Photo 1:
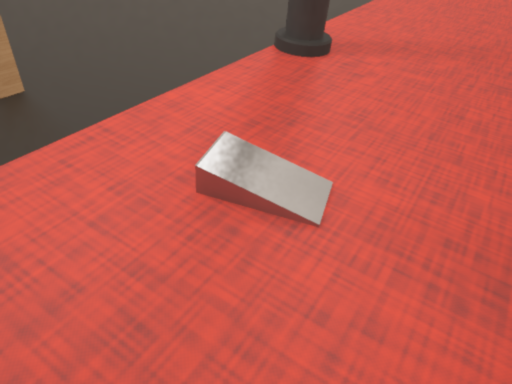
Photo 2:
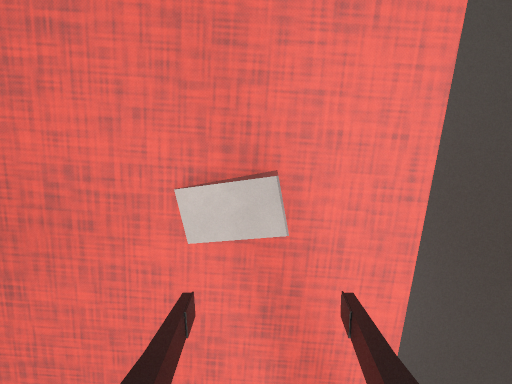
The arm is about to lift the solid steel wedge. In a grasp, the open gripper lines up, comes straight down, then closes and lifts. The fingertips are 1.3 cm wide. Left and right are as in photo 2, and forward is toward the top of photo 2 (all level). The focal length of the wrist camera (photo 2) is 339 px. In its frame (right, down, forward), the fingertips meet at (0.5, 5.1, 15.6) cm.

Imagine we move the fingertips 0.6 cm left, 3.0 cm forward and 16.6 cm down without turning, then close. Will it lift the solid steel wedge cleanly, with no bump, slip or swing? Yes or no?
No
